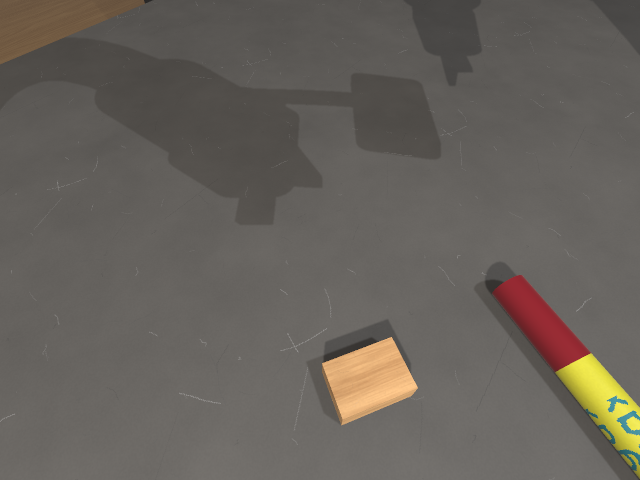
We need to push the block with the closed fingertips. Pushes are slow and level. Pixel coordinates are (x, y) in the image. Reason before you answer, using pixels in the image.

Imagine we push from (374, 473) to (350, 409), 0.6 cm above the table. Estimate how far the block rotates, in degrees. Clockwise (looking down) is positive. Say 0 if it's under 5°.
Center of mass: (367, 379)
Looking along the push, its line passes 1.1 cm left of the center of mass.
Pushing on the left turns it clockwise.
Answer: 26
